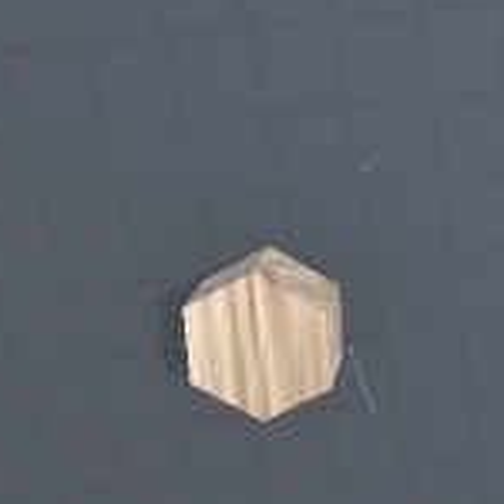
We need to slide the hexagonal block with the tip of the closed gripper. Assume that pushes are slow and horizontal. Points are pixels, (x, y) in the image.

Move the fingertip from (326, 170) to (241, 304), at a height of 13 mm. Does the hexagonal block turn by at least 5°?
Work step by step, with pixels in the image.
In the image, it goes mostly down.
The center of mass is at (266, 333). Projected to the push's height, it's at (264, 338).
The push's line passes left of the center of mass.
Pushing down, left of the center of mass, turns it counterclockwise.
Answer: Yes.
